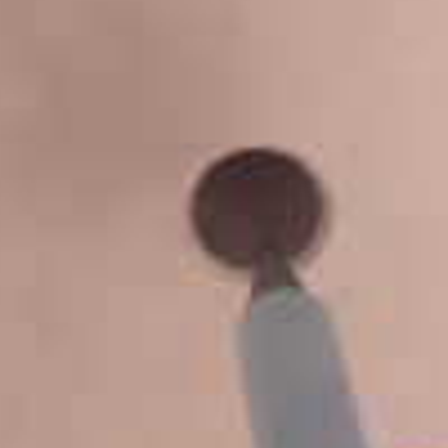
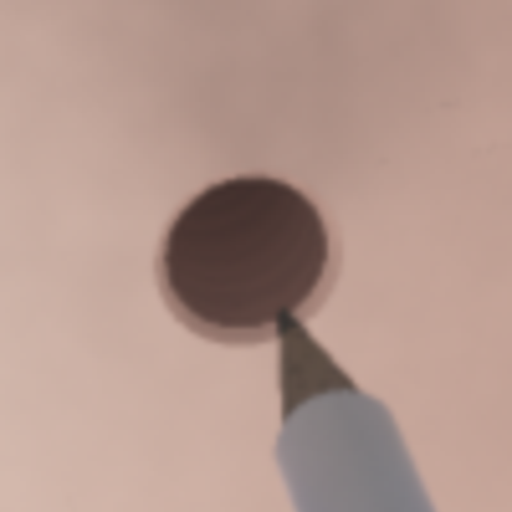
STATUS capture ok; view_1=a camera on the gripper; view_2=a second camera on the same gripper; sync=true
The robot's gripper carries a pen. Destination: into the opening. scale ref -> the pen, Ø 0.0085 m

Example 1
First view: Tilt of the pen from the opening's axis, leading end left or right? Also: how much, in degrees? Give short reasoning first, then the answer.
Leading end at [266, 245]
30 mm back along its center line: [304, 420]
If it were straight, that would be at [284, 414]
The difference has a component of 18.9 px right
At about 13.29 px/mm, that's 18.9 / 13.29 = 1.4 mm
Its back end leans asin(1.4 / 30) = 3° that way, so its leading end points left
So: Left, 3°
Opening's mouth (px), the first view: [256, 215]
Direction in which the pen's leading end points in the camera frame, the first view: [-0.06, -0.56, 0.83]
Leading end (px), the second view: [283, 312]
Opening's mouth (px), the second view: [249, 260]
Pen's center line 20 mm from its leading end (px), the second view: [349, 474]
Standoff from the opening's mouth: 8.0 mm
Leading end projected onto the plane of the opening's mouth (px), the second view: [260, 260]
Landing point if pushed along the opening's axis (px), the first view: [262, 208]
